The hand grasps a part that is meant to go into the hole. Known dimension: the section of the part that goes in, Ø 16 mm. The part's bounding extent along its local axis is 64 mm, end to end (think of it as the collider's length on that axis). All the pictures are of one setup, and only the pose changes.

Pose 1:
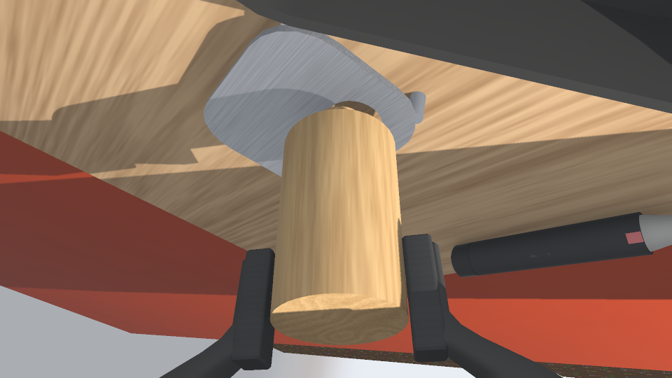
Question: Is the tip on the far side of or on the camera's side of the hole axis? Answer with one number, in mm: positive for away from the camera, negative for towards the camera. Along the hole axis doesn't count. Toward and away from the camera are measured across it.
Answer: 1.1
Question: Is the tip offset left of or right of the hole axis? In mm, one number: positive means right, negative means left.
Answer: -4.3
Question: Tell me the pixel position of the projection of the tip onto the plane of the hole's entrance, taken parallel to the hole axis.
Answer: x=340, y=119

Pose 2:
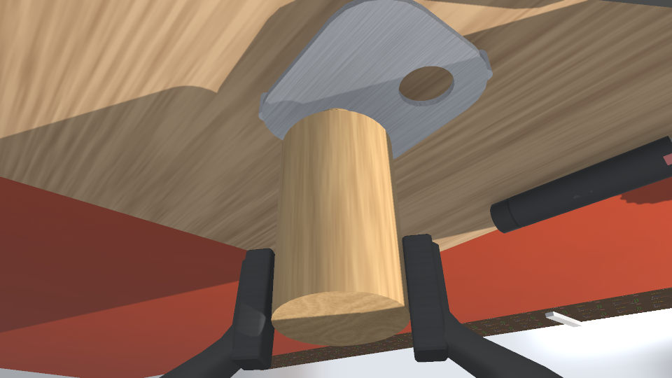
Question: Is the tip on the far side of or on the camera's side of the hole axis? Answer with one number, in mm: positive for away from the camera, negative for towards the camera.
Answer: 1.9
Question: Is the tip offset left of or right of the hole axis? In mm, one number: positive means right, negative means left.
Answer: -29.7
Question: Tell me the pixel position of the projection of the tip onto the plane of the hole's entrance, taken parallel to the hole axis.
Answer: x=335, y=102

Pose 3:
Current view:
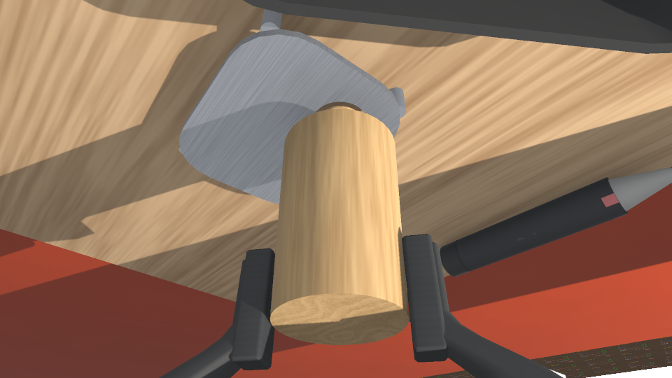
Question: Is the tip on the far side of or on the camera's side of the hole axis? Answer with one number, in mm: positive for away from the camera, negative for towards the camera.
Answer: 0.0
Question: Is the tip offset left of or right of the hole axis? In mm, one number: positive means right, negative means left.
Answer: 0.0
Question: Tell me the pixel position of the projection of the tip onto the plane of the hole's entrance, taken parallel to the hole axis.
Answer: x=339, y=123

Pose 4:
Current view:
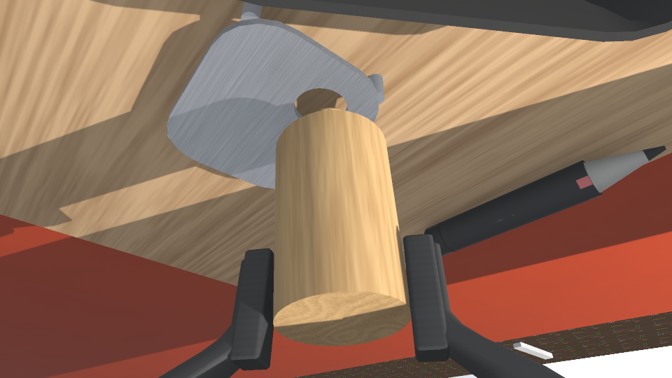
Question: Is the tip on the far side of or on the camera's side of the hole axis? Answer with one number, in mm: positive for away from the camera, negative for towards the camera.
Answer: -0.3
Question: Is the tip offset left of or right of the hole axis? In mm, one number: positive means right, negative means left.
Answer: 2.9
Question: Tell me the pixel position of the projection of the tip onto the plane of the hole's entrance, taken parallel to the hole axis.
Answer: x=329, y=108

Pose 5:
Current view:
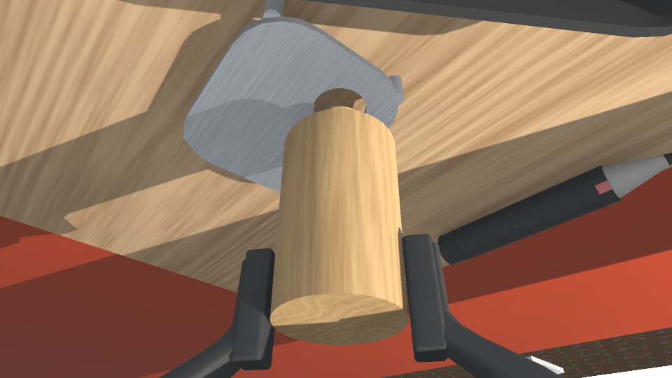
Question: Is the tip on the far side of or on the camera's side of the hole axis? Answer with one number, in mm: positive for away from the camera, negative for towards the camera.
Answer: 0.0
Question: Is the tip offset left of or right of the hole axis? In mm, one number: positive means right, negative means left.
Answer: 0.0
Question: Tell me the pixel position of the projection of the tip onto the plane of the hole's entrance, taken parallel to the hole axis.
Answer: x=339, y=109

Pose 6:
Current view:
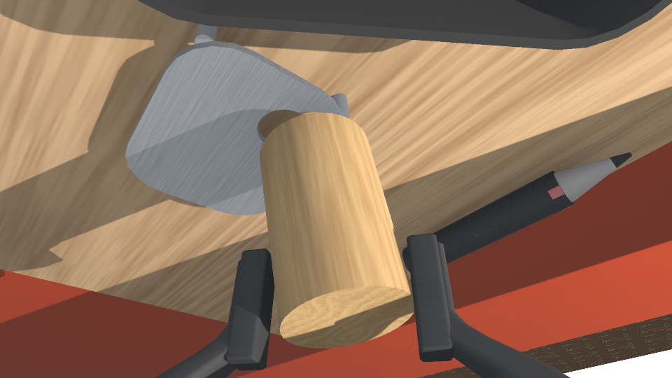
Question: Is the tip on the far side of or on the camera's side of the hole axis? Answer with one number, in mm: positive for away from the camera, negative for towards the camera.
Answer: -1.2
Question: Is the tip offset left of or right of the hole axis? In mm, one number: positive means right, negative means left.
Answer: 8.0
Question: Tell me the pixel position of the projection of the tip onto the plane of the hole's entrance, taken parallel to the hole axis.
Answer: x=309, y=128

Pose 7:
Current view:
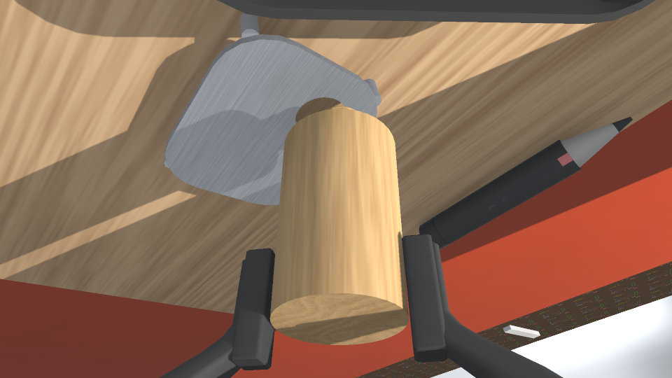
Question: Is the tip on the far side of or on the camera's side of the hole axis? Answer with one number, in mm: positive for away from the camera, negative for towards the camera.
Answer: -3.1
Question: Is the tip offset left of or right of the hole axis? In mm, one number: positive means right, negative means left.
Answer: 5.3
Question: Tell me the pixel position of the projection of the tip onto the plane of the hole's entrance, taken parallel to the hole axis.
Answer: x=335, y=107

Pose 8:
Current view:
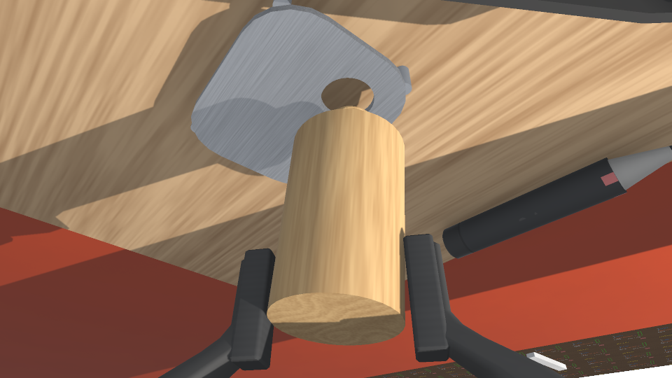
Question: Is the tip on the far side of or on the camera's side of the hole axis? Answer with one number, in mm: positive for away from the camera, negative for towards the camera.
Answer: 1.8
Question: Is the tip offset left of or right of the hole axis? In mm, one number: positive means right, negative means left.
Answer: 0.9
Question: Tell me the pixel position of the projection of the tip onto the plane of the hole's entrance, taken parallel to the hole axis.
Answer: x=350, y=103
